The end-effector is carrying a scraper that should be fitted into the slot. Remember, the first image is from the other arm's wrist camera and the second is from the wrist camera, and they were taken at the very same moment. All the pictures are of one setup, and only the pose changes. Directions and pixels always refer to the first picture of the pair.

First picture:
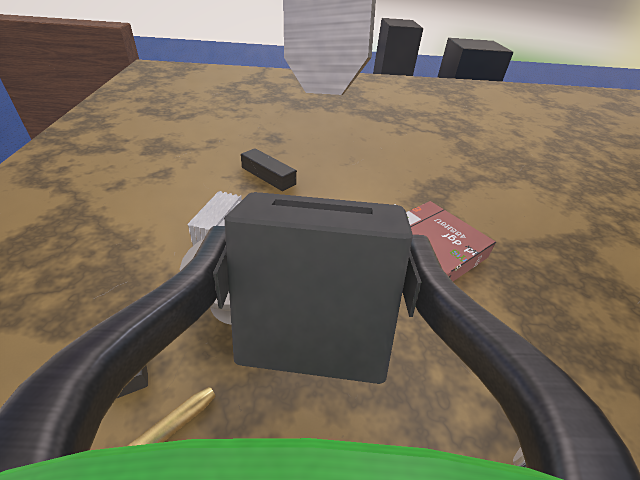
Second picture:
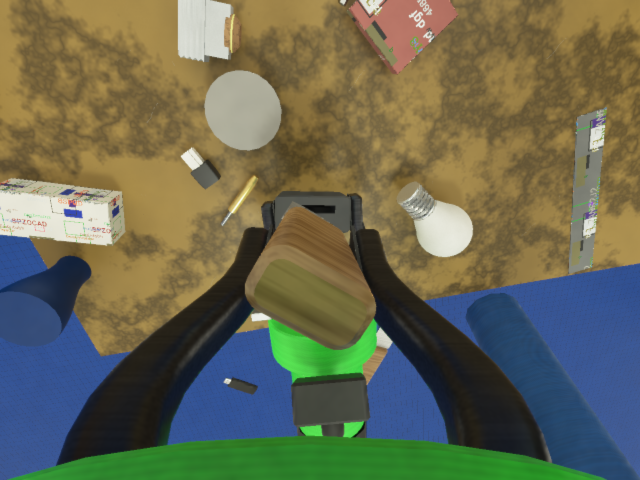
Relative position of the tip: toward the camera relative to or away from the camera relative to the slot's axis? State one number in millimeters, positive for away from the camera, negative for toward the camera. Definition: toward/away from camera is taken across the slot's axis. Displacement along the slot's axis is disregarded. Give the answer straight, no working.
1.4
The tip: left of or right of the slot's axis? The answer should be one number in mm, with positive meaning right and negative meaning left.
-1.3
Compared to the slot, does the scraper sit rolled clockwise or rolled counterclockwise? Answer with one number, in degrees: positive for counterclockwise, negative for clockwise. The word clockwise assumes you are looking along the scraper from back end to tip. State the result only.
-30
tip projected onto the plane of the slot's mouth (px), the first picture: (317, 204)
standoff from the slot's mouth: 29.3 mm

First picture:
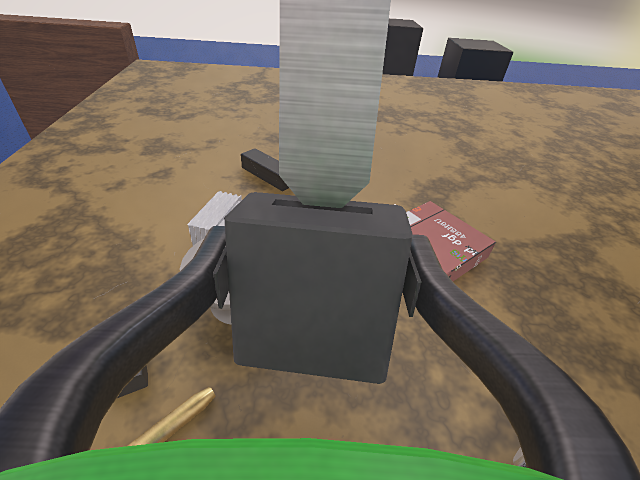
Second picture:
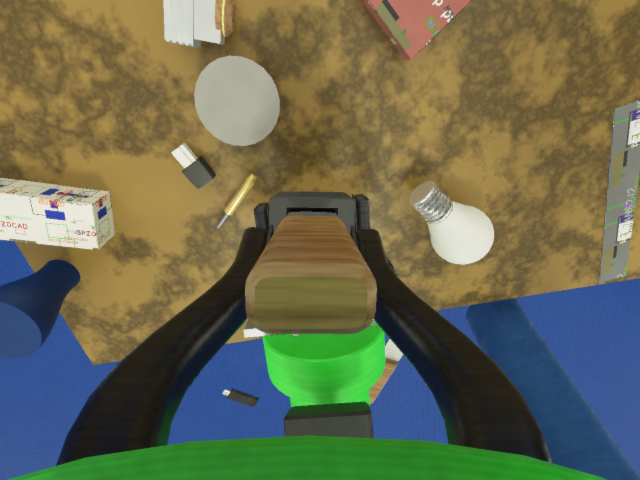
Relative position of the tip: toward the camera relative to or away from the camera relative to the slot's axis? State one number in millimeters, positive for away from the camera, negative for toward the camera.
0.0
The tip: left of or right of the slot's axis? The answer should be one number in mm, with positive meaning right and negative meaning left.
0.0
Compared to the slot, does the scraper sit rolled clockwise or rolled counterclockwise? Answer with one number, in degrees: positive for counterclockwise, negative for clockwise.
0
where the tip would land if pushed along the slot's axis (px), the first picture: (322, 206)
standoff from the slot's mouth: 0.2 mm

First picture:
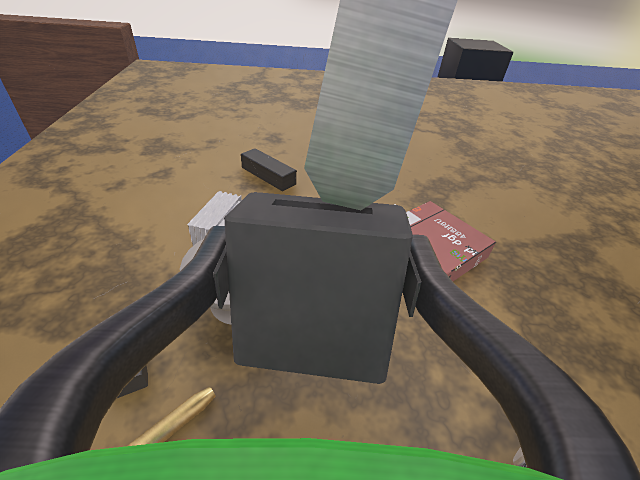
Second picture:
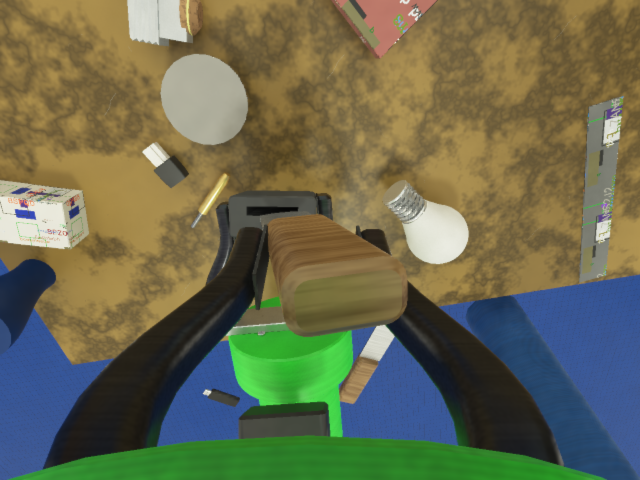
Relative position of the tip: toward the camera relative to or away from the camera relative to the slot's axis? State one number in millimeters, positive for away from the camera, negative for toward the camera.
-1.2
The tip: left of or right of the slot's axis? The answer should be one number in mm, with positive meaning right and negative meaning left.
5.4
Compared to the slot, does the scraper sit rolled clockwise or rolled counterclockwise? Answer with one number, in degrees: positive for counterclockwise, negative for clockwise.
5
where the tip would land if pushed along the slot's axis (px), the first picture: (341, 209)
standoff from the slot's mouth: 1.1 mm

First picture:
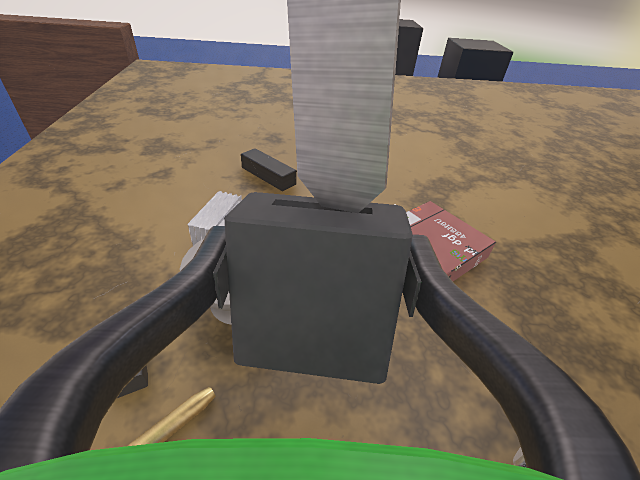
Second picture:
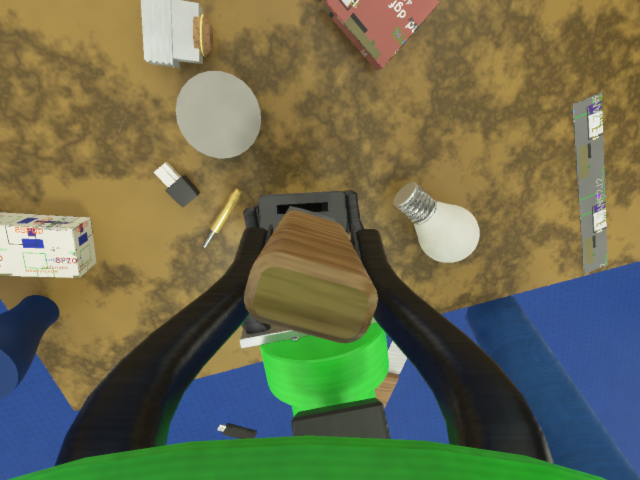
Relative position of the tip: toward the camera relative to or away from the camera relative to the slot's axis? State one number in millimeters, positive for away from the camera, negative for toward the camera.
-3.1
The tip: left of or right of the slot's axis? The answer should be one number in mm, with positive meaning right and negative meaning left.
4.9
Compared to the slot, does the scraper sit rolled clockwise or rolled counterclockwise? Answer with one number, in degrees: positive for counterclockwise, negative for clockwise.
-20
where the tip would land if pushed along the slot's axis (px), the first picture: (339, 211)
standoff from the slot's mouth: 0.6 mm
